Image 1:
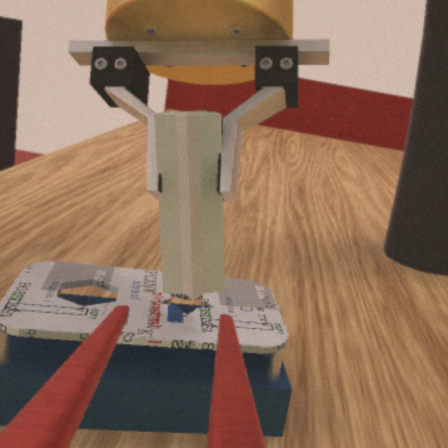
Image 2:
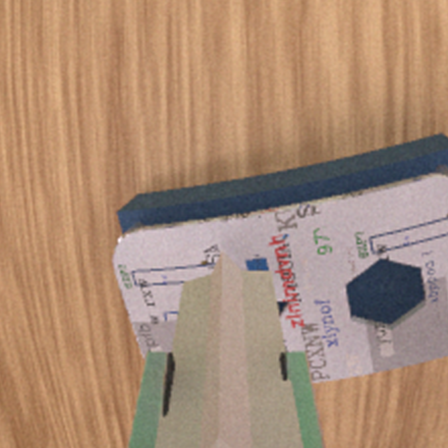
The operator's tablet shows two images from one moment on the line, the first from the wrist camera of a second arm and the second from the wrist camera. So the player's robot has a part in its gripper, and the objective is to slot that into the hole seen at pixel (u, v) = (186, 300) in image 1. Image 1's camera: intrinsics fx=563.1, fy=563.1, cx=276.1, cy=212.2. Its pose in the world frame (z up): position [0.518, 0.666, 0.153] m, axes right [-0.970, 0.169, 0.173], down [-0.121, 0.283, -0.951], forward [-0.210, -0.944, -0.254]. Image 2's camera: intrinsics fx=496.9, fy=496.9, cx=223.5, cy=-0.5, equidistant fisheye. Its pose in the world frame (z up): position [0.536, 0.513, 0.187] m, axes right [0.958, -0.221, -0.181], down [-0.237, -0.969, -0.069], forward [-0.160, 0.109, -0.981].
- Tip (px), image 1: x=194, y=289
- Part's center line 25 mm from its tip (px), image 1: x=192, y=231
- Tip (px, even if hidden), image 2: x=229, y=287
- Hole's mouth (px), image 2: x=253, y=317
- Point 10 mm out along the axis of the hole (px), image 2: x=249, y=333
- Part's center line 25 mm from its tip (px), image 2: x=229, y=336
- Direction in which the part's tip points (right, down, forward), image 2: [0.01, 0.05, 1.00]
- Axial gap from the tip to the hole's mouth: 15.0 mm
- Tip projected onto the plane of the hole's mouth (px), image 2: x=237, y=266
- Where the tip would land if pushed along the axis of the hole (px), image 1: x=190, y=321
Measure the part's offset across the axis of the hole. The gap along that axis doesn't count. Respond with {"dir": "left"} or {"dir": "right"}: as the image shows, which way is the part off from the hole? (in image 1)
{"dir": "right"}
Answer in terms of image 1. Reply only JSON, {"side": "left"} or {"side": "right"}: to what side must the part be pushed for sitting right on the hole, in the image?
{"side": "left"}
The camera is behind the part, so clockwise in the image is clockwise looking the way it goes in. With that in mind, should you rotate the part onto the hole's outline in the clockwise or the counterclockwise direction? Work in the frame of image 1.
Rotate it in the counterclockwise direction.
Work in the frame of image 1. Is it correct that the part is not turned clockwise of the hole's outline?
No
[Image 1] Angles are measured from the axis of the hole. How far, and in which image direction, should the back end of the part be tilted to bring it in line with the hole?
9.8° to the right
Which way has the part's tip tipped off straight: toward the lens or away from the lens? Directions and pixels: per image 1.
Toward the lens, by 2.9°.
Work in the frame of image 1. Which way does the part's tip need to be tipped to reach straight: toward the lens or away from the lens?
Away from the lens, by 2.9°.
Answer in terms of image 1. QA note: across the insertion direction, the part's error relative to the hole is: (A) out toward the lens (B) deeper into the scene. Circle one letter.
A
